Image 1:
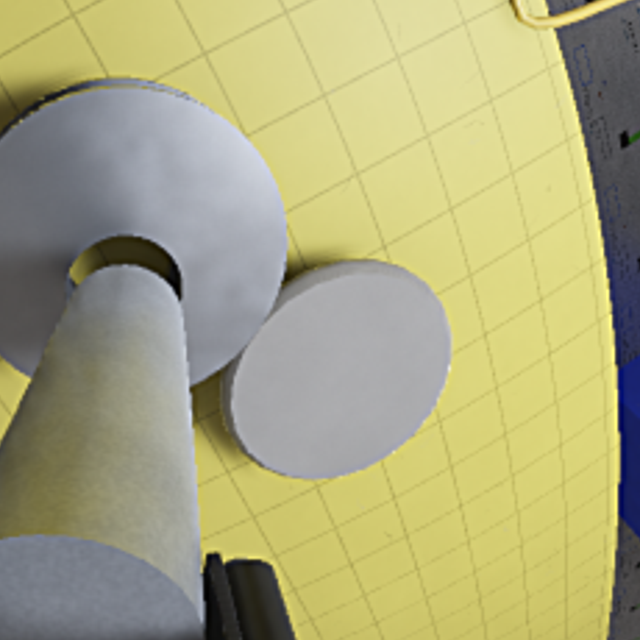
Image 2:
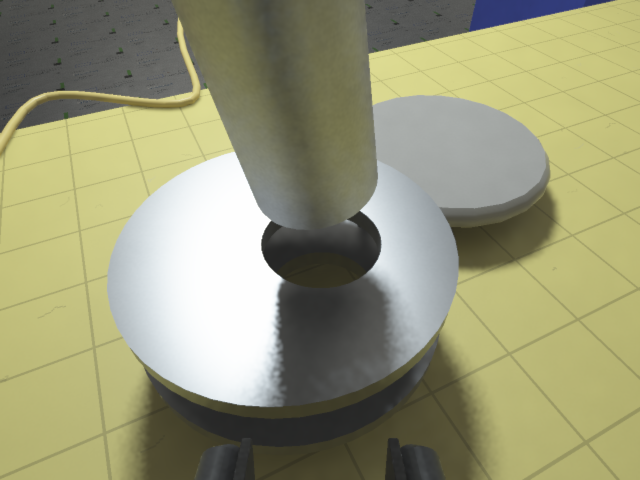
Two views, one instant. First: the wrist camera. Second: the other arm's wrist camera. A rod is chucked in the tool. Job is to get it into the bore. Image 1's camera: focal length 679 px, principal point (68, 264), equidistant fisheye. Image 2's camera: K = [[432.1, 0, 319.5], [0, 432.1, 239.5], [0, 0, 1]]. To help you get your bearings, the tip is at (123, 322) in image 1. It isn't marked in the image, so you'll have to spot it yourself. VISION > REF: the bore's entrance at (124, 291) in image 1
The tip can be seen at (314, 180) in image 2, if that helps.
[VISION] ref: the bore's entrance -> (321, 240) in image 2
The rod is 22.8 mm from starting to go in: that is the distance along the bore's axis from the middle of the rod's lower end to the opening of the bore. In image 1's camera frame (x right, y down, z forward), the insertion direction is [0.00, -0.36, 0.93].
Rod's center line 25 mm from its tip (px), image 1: (117, 357)
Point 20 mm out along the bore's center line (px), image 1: (130, 321)
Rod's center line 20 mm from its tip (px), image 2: (298, 112)
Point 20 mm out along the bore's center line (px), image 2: (320, 184)
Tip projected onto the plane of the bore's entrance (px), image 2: (316, 244)
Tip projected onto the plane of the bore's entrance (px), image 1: (118, 287)
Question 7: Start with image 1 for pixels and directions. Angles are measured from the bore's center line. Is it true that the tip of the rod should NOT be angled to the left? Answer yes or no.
no
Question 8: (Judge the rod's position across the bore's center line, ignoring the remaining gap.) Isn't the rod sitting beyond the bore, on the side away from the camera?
No
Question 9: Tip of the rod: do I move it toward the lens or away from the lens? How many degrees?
Toward the lens, 10°
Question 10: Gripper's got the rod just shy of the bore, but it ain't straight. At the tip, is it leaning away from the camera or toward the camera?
Away
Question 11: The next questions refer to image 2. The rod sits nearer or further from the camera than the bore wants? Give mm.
Nearer, 1.8 mm.
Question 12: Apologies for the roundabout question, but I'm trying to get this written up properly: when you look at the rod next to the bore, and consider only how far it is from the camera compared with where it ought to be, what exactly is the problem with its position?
It's too close to the camera
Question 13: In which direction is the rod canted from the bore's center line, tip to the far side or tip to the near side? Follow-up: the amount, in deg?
7 deg to the far side
